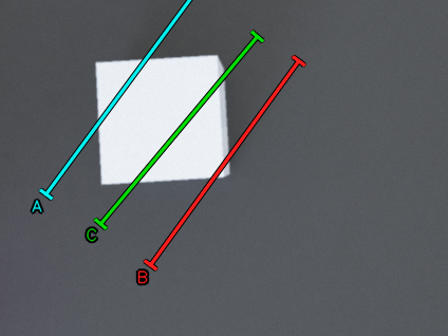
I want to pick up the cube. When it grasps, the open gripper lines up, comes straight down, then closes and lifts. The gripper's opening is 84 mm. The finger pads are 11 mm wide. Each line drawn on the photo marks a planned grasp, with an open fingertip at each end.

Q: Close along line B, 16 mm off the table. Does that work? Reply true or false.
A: false
